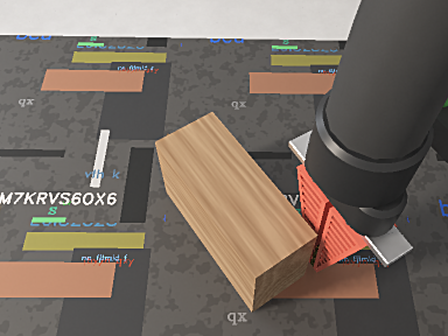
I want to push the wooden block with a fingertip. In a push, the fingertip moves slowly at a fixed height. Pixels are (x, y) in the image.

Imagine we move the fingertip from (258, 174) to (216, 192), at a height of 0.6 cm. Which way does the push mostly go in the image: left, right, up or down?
left

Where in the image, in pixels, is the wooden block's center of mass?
(232, 211)

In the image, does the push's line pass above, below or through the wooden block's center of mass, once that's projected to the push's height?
Above it

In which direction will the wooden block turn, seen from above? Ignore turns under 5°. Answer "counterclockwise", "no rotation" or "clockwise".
counterclockwise
